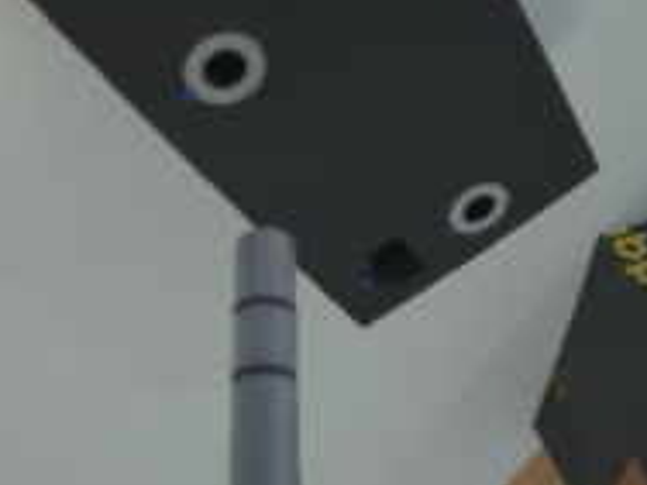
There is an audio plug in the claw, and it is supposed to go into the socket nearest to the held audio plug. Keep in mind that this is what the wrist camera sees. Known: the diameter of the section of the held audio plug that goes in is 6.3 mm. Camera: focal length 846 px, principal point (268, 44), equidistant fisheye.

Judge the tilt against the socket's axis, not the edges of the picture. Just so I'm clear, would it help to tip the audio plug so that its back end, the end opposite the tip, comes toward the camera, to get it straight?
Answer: Yes
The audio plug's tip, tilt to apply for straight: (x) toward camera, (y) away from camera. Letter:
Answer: y
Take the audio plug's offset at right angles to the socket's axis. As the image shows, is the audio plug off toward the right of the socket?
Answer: No
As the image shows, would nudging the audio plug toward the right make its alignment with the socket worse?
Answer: No
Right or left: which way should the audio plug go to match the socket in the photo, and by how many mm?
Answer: Right, 2.5 mm
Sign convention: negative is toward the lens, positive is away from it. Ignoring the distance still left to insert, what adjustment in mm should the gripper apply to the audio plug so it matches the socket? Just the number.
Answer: 1.0
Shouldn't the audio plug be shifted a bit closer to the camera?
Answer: No
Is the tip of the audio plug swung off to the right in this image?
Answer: Yes.
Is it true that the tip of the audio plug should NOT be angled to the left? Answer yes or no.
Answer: no
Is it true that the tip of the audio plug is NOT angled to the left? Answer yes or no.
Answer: yes
